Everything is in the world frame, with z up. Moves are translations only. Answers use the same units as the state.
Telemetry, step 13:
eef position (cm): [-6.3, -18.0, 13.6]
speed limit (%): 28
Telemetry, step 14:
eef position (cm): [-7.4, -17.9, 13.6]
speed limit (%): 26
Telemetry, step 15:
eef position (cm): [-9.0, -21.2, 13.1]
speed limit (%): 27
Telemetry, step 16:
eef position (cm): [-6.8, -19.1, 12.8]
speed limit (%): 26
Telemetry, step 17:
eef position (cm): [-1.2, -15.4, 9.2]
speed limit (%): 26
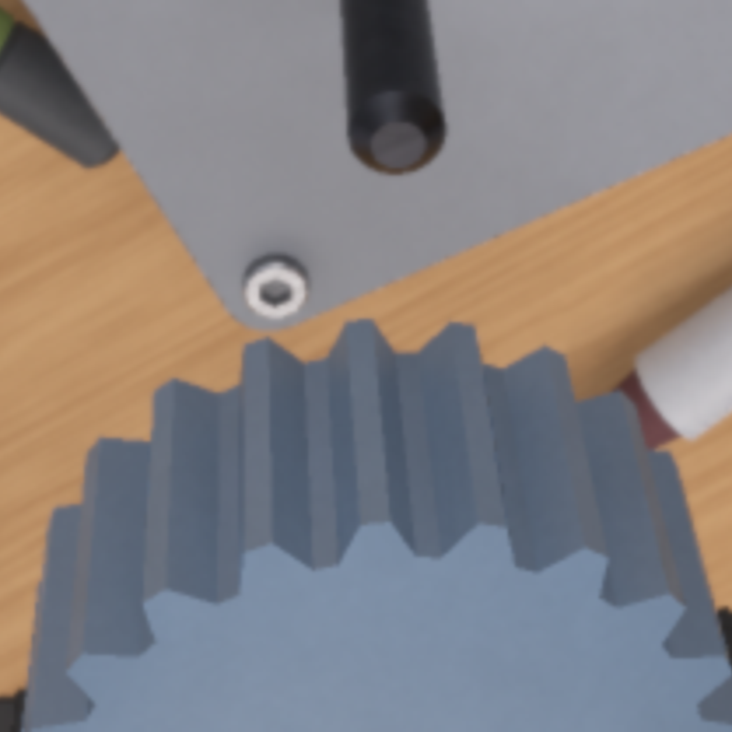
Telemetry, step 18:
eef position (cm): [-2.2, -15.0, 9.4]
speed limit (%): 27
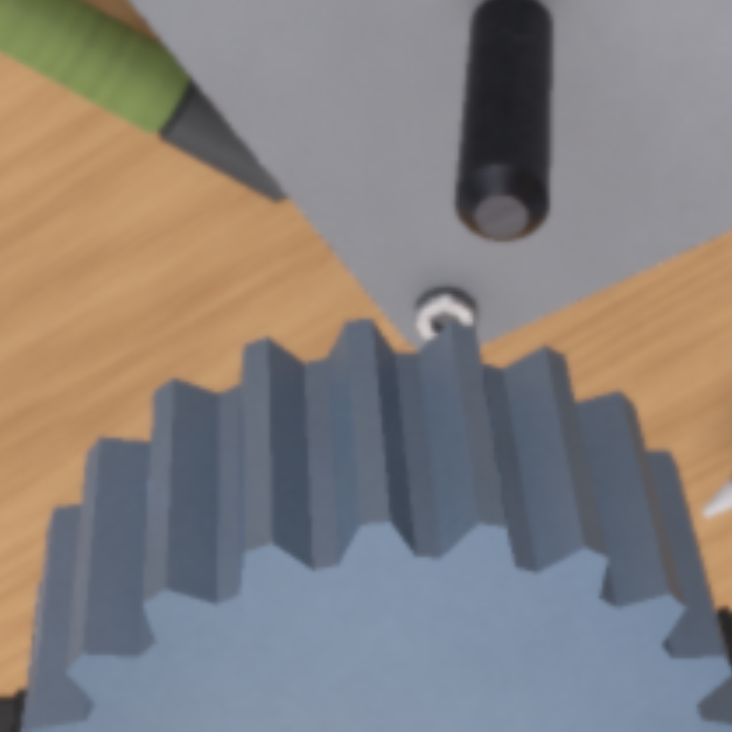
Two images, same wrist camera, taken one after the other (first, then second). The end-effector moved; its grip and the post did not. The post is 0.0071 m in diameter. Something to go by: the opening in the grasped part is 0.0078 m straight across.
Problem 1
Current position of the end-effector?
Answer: [-2.2, -15.0, 9.4]
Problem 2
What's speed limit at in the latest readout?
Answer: 27%
